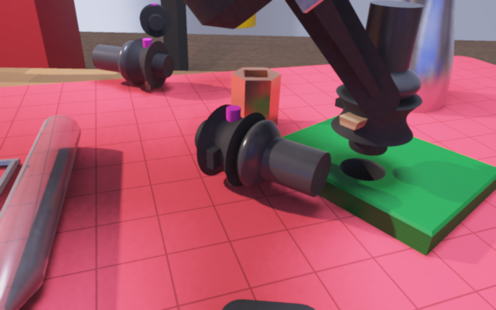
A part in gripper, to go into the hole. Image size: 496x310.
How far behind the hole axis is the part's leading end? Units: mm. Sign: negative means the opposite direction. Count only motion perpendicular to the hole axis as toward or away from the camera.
-1
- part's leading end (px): [367, 147]
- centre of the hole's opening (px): [362, 168]
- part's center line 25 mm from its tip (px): [379, 86]
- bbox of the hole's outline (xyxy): [341, 158, 383, 180]
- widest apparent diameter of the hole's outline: 43 px
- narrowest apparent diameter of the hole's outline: 20 px
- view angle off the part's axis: 64.4°
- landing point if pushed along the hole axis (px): [362, 169]
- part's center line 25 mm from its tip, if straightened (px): [379, 86]
